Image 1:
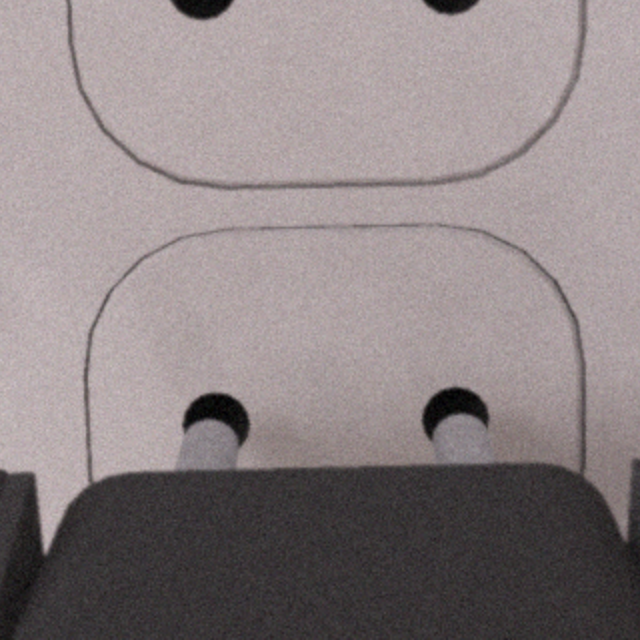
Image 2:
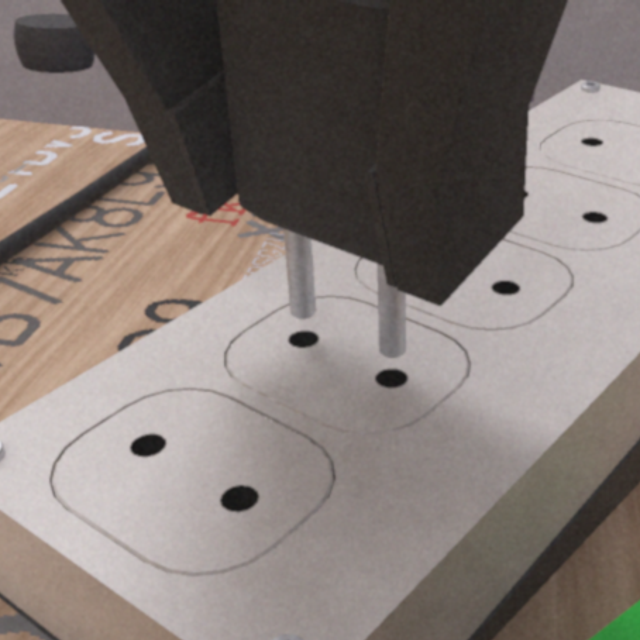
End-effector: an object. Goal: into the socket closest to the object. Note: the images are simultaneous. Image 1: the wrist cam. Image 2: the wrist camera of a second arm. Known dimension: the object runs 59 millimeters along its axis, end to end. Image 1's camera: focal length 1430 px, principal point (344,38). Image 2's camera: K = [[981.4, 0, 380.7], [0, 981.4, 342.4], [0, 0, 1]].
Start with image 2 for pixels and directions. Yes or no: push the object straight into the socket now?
Yes. It's lined up and straight, so push it straight in.
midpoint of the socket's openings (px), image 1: (336,422)
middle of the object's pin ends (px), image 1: (335,442)
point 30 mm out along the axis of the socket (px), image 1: (337,624)
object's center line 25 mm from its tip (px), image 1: (337,616)
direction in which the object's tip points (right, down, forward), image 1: [-0.01, -0.13, 0.99]
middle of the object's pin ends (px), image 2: (346,332)
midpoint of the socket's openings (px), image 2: (346,358)
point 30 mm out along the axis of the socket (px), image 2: (338,194)
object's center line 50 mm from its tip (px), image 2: (333,26)
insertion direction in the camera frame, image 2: [0.02, 0.82, 0.57]
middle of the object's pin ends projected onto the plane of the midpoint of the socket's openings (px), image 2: (347,356)
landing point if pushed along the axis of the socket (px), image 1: (335,416)
